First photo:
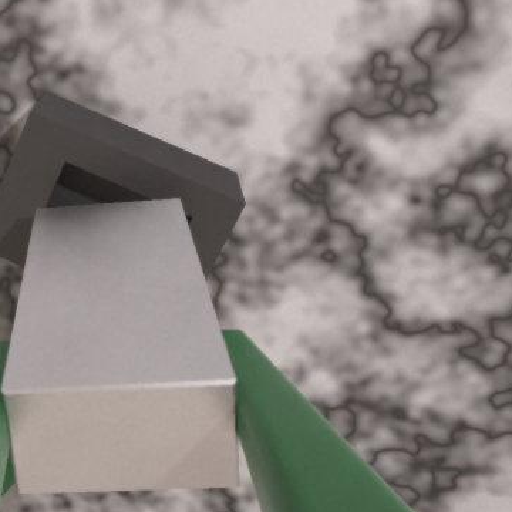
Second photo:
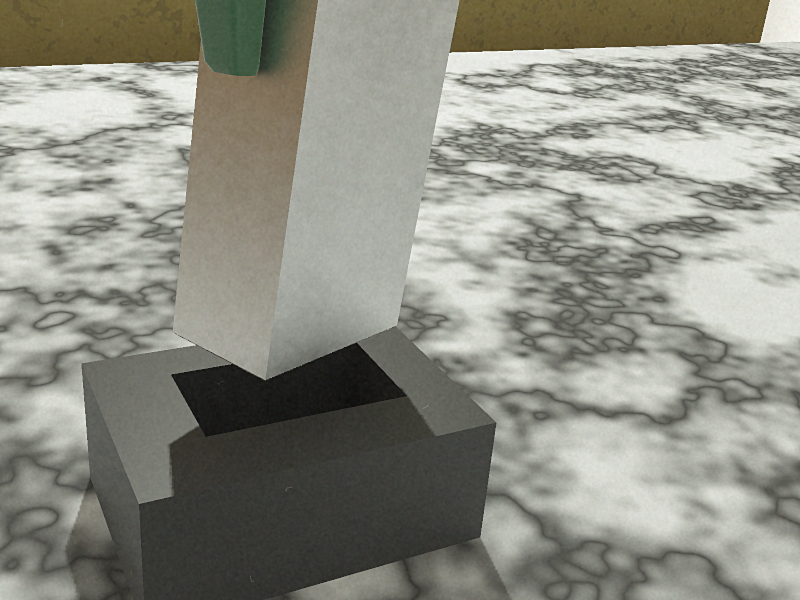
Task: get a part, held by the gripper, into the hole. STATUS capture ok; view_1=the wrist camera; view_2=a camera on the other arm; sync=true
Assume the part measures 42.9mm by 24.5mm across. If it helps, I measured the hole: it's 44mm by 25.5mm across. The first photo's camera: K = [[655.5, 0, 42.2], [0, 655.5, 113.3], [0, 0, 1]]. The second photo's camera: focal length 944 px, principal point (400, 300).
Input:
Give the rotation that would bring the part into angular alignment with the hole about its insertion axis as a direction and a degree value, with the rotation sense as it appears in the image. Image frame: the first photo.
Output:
clockwise 28 deg

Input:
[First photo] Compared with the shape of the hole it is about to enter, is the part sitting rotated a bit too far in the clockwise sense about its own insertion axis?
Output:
No

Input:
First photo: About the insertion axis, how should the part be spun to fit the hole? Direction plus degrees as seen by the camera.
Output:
CW 28°

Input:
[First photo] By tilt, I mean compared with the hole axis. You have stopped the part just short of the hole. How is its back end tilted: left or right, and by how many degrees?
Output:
Right, 7°

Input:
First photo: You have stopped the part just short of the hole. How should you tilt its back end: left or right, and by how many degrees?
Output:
Left, 7°

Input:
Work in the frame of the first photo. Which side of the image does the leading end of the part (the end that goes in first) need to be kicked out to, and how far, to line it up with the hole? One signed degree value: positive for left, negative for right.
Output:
-7°
